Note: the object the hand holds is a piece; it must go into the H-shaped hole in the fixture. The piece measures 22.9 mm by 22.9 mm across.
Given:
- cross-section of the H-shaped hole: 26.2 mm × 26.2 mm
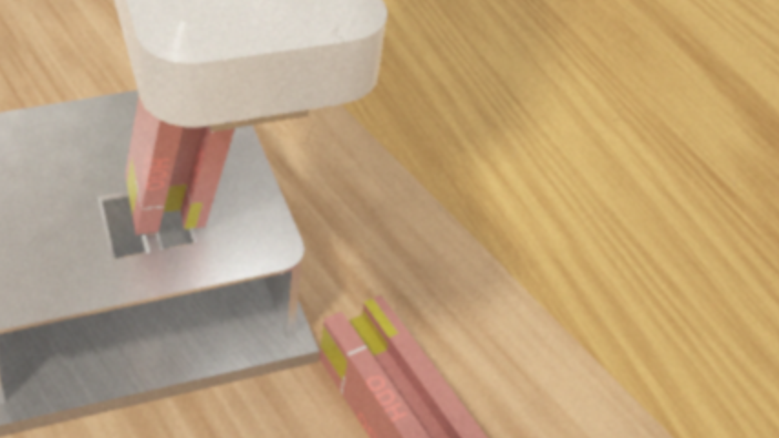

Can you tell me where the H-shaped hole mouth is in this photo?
[146, 219]
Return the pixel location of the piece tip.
[164, 201]
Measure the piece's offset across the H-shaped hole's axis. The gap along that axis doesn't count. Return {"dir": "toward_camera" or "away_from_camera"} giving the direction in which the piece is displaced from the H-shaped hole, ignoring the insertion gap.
{"dir": "away_from_camera"}
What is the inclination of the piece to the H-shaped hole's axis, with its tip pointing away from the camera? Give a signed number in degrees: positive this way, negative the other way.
10
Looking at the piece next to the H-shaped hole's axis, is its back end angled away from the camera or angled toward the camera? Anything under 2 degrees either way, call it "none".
toward
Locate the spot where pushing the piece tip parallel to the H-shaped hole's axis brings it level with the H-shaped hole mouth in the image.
[165, 214]
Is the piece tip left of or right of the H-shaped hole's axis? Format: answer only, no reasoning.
right
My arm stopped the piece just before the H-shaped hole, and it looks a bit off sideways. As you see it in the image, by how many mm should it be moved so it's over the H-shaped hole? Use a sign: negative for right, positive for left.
+6 mm
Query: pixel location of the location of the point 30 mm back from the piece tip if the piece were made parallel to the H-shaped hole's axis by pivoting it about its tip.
[161, 136]
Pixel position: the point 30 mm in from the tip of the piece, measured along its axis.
[177, 148]
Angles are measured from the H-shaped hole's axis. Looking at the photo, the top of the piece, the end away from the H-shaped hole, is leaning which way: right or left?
right
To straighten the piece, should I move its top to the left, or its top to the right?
Top to the left
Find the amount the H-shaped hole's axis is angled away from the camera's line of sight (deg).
41 degrees
